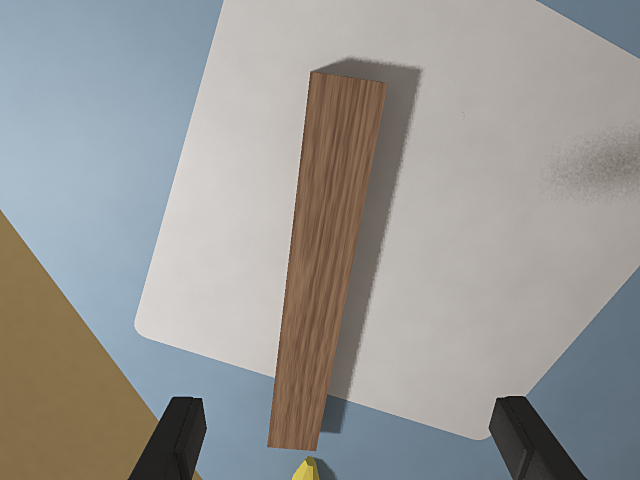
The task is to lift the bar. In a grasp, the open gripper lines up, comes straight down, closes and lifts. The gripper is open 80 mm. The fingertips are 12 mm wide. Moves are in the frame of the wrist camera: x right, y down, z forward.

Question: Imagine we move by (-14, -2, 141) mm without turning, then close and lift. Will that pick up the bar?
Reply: No

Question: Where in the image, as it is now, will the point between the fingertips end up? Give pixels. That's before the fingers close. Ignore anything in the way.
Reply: (311, 311)

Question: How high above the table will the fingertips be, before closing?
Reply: 24 mm

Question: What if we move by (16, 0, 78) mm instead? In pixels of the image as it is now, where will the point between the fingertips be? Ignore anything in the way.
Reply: (371, 339)

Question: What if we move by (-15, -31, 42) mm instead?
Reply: (301, 283)
